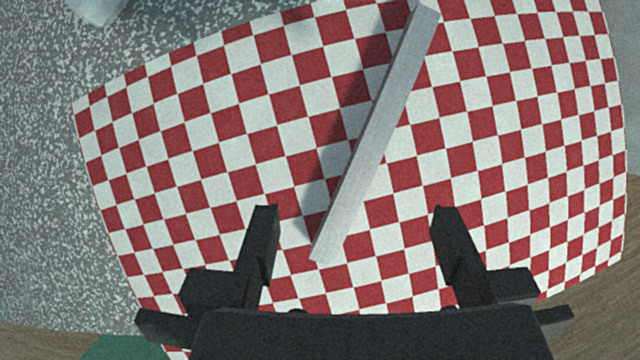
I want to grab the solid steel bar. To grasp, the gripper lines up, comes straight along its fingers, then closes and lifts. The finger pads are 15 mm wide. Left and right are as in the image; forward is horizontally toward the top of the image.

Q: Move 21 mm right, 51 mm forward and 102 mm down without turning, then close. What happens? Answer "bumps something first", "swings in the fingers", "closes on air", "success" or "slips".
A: swings in the fingers

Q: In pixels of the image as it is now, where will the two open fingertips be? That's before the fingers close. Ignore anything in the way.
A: (333, 100) and (419, 103)

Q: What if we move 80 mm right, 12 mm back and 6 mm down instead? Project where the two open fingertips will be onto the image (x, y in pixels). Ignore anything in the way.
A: (464, 240) and (564, 233)

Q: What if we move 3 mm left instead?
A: (272, 217) and (424, 219)

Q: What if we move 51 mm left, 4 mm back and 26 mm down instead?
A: (191, 206) and (309, 210)

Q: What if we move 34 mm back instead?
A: (283, 291) and (422, 291)

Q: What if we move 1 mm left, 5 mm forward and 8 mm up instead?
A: (273, 211) and (437, 212)

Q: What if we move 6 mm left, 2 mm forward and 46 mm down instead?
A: (282, 187) and (395, 188)

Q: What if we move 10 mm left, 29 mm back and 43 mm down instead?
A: (275, 243) and (385, 245)

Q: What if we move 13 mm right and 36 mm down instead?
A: (317, 196) and (435, 197)
